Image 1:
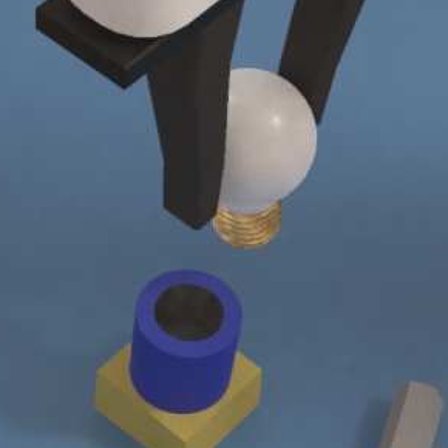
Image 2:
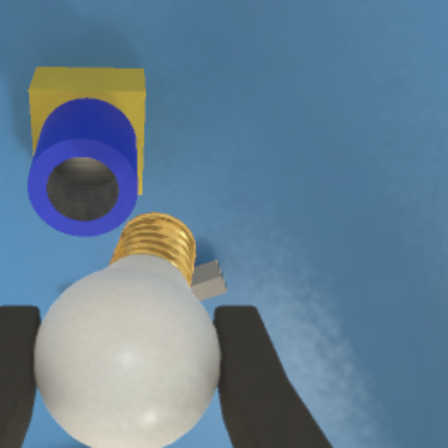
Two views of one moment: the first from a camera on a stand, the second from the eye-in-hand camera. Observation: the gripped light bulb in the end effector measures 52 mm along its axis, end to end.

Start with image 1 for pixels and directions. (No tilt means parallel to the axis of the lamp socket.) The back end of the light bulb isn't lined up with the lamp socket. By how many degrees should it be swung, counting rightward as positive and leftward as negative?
+6°
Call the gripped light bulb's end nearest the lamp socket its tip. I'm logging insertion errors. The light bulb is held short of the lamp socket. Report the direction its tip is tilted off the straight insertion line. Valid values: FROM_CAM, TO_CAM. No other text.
FROM_CAM
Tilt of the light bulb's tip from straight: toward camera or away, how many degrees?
Away, 9°
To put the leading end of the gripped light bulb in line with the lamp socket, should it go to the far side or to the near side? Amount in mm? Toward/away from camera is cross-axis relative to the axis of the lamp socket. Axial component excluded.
near side, 14 mm
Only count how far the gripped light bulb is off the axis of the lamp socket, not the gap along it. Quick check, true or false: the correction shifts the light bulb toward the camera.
True
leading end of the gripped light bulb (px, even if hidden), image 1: x=247, y=220
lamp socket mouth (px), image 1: x=189, y=312
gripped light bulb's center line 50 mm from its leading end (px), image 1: x=246, y=103
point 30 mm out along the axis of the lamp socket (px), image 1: x=200, y=239
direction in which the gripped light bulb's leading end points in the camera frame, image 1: [0.04, 0.50, 0.86]
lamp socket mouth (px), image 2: x=82, y=190
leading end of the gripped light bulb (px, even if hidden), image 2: x=158, y=244
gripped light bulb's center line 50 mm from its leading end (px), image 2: x=110, y=419
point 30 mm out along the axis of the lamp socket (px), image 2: x=74, y=259
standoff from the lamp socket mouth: 22 mm
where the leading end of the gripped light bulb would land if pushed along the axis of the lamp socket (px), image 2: x=154, y=194
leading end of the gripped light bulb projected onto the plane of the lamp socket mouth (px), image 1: x=236, y=274
